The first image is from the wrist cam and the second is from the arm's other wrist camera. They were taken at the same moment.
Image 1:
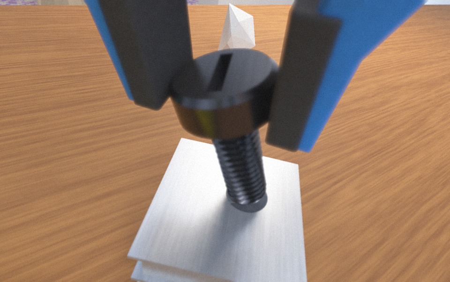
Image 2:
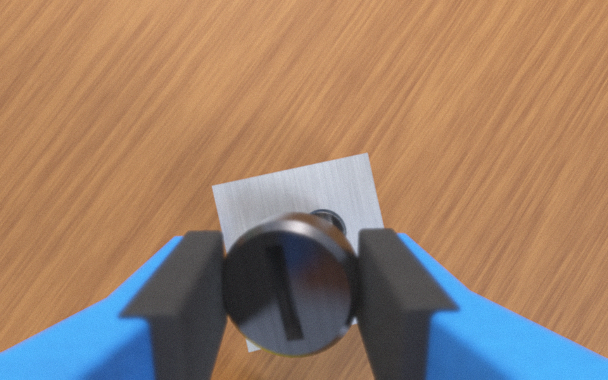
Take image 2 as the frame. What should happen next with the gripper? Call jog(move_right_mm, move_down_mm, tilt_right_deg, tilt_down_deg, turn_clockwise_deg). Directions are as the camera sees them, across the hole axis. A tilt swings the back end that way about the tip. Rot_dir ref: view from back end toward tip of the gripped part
jog(0.5, 0.2, 18, -8, 0)
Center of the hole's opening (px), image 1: (246, 194)
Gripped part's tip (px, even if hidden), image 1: (247, 189)
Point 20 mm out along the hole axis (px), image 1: (258, 158)
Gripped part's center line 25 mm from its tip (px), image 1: (236, 142)
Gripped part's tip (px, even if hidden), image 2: (322, 233)
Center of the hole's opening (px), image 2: (322, 233)
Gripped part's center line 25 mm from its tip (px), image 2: (308, 255)
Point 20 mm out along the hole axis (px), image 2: (333, 239)
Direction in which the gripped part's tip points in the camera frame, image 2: [0.20, -0.13, 0.97]
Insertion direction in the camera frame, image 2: [-0.11, 0.02, 0.99]
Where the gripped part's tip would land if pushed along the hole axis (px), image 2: (321, 232)
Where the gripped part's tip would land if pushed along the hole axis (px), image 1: (245, 193)
